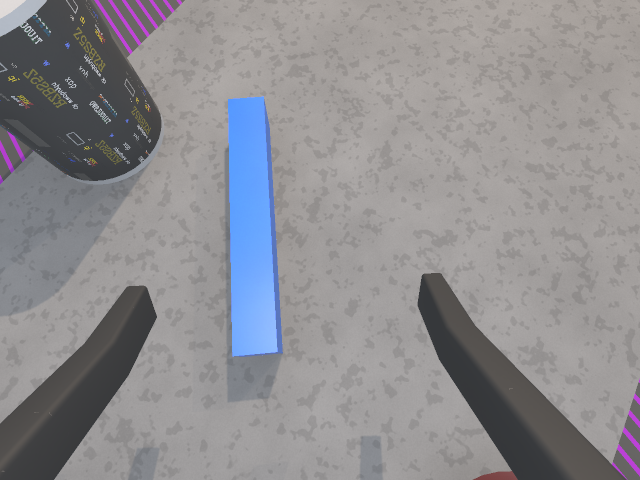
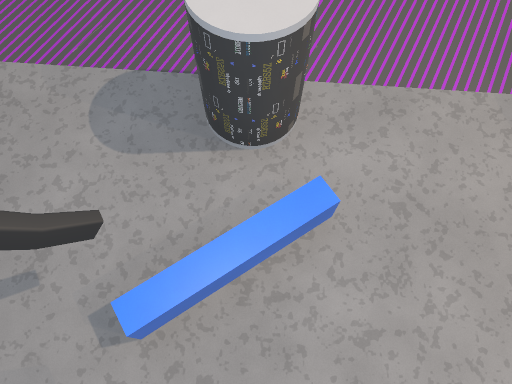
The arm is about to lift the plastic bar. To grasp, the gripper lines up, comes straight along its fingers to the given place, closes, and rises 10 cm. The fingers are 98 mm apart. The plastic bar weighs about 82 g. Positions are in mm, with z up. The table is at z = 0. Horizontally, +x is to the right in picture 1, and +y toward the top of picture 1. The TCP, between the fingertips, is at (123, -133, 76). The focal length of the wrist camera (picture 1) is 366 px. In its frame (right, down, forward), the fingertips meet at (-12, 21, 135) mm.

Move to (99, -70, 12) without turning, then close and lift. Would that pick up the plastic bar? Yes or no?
Yes

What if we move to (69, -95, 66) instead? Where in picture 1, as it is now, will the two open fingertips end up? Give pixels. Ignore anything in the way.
(47, 214) and (279, 205)

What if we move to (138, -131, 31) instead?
(223, 312) and (424, 304)

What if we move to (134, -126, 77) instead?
(182, 284) and (446, 272)

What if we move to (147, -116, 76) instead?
(221, 257) and (476, 246)

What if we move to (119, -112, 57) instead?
(168, 260) and (393, 251)

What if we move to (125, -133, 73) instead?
(160, 304) and (420, 292)

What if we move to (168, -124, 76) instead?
(274, 277) and (533, 266)
